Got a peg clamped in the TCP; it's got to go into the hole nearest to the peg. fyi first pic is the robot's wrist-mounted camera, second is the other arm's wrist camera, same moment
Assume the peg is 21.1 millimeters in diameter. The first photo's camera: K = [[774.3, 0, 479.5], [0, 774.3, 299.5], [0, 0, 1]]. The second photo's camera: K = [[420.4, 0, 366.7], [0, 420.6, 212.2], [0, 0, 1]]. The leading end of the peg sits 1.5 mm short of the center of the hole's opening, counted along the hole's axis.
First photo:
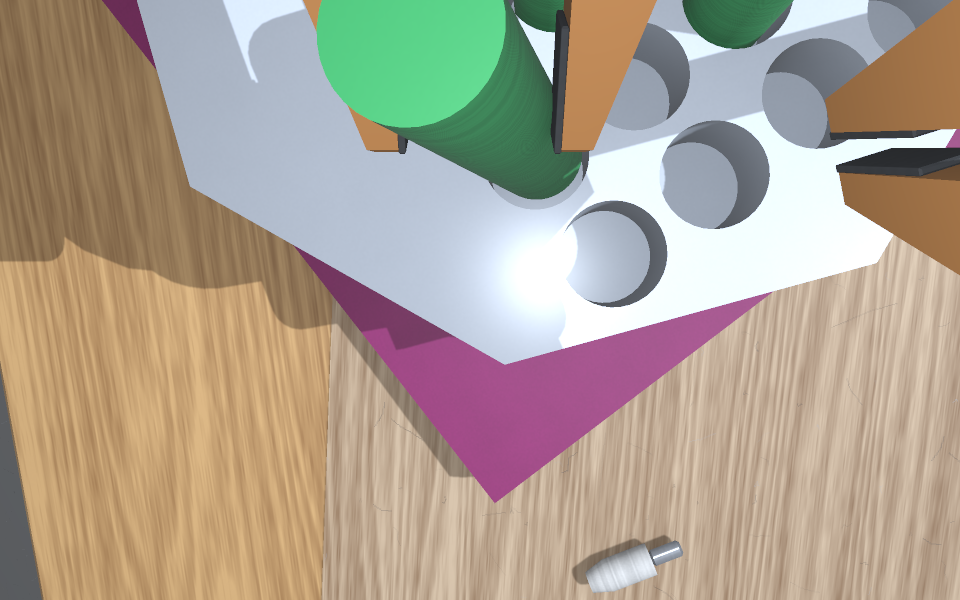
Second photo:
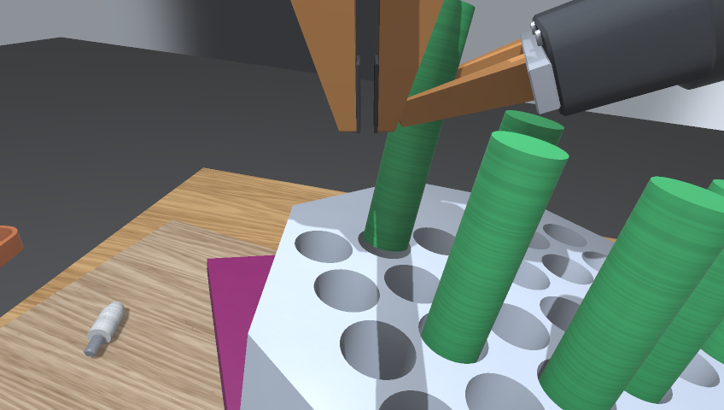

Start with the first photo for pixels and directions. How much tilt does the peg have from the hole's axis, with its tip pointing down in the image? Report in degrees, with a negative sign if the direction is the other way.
-1
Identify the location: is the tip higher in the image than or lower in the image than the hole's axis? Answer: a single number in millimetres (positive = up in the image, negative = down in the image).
0.2
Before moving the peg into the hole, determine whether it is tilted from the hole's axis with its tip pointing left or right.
right
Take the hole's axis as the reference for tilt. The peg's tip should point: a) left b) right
a
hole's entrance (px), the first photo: (535, 156)
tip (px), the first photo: (536, 154)
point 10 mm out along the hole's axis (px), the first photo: (535, 149)
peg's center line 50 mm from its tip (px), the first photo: (497, 115)
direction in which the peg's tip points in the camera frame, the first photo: [0.21, -0.05, 0.98]
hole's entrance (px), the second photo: (384, 243)
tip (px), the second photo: (385, 240)
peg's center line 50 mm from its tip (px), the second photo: (413, 133)
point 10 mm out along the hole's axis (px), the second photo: (389, 224)
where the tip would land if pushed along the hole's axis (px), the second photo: (384, 243)
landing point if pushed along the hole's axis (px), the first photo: (537, 155)
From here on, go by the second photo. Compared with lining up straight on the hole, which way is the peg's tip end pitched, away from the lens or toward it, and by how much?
Toward the lens, 7°
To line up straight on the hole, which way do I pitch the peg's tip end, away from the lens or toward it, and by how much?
Away from the lens, 7°
